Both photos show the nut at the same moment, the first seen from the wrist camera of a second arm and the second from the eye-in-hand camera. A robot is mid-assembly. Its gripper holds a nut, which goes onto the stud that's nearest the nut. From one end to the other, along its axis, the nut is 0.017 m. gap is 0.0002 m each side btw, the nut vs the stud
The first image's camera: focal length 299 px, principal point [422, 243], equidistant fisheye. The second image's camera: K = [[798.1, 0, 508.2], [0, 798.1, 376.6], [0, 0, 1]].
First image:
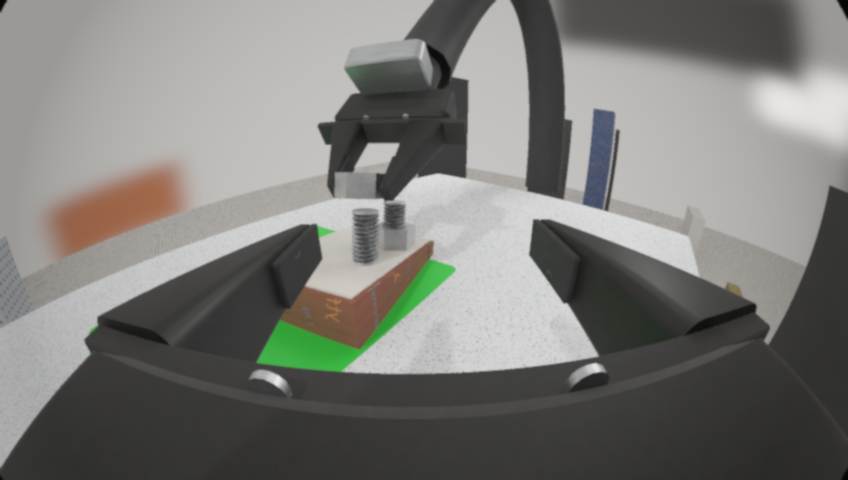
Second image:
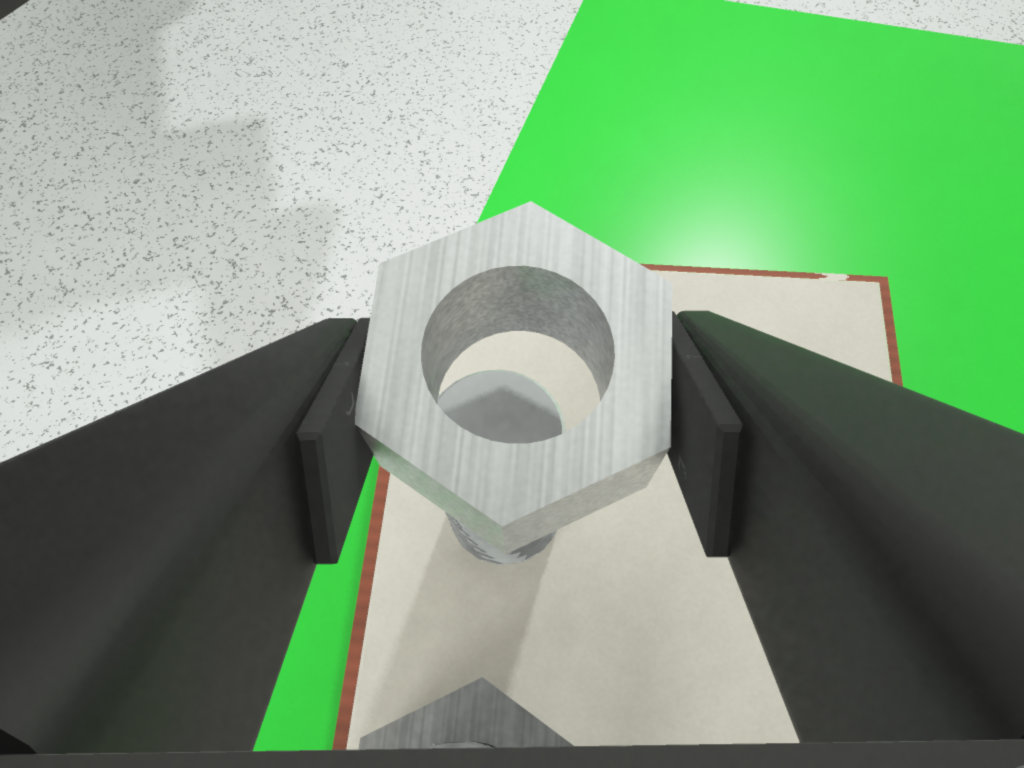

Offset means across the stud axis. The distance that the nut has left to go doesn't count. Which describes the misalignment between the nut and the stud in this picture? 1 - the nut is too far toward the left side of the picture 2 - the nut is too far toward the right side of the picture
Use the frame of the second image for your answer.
2
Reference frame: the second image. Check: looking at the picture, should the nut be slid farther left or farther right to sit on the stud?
Farther left
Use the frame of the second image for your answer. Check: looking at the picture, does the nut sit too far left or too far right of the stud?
Too far right
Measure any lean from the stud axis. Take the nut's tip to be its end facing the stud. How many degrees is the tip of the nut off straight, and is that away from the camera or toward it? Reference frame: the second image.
4°, away from the camera
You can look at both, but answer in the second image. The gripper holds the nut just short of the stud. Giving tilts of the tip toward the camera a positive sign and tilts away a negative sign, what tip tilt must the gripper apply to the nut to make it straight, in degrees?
+4°
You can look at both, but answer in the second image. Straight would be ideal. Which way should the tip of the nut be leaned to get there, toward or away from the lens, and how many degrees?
Toward the lens, 4°
